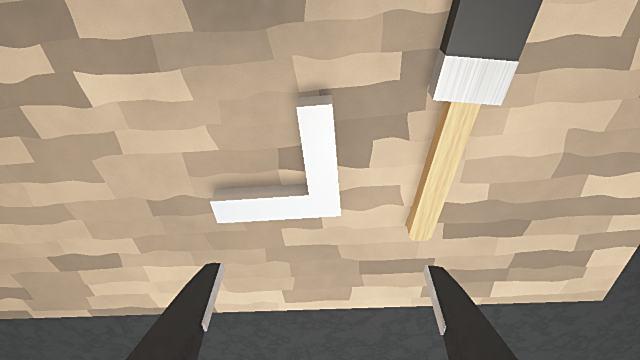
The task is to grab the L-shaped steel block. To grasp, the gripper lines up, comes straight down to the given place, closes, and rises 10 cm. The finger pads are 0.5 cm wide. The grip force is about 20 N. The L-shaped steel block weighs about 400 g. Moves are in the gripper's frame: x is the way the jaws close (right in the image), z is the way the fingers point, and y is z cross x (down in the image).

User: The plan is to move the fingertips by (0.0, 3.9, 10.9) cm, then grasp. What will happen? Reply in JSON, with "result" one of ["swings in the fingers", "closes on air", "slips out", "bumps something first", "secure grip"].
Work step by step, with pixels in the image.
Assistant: Open fingertips: (269, 183) and (380, 184)
Their height above the table: 0.9 cm
Way in: clear.
The fingers overlap it by 0.6 cm from their tips.
Width at the pads: 2.1 cm
Once gripped, the pads press on it about 5° from head-on.
Weight: about 400 g
Center of mass: (293, 181), 2.1 cm horizontally from the middle of where it's gripped
The pads can hold that.
Answer: {"result": "secure grip"}
